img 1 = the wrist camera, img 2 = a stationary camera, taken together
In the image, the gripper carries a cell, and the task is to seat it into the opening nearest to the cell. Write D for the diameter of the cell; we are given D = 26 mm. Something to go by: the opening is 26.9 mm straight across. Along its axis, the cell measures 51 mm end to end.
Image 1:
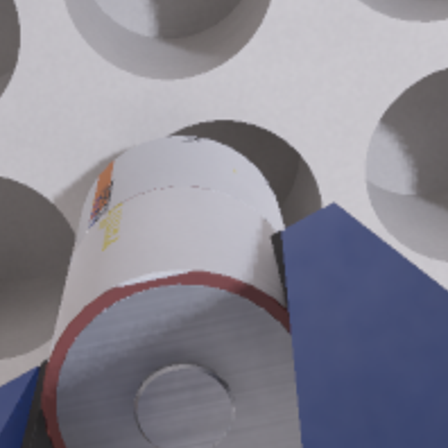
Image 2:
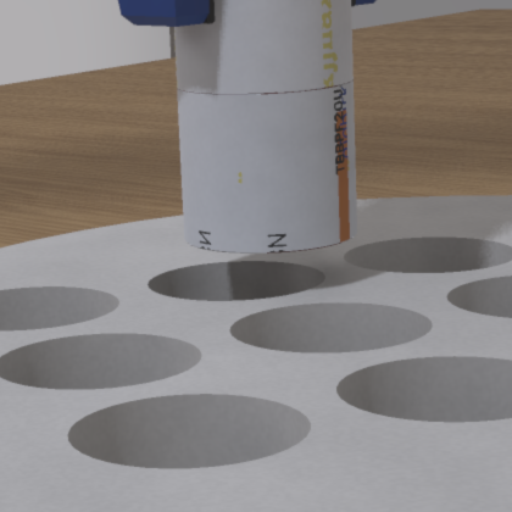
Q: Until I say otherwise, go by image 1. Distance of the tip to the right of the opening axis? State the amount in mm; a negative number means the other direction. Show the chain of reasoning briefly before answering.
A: Tip at (180, 233), opening at (221, 218)
Gap along the axis ≈ 6.2 mm
Pushed straight in, it lands at (180, 219)
Its miss has a component of 41.4 px to the left
Scale that way ≈ 7.51 px/mm
Offset = 41.4 / 7.51 = 5.5 mm
Answer: -5.5

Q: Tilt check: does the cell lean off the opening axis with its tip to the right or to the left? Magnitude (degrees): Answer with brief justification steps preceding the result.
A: Tip at (180, 233)
50 mm back along its center line: (184, 405)
If it were straight, that would be at (184, 405)
The difference has a component of 0.0 px to the right
At about 11.01 px/mm, that's 0.0 / 11.01 = 0.0 mm
Its back end leans asin(0.0 / 50) = 0° that way
Answer: 0°

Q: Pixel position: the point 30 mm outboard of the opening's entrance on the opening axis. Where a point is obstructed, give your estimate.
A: (232, 300)

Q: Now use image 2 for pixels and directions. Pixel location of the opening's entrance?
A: (236, 280)

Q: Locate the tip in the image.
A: (270, 236)

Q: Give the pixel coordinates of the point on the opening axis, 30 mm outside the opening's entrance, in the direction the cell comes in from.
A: (227, 82)

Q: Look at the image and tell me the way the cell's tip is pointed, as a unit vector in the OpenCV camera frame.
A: [0.06, 0.97, 0.22]

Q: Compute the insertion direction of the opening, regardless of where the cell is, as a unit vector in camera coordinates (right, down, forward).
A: [0.06, 0.97, 0.22]

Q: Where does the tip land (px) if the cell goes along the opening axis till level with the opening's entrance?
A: (272, 277)

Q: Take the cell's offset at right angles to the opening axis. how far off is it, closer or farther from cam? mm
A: farther, 1.0 mm
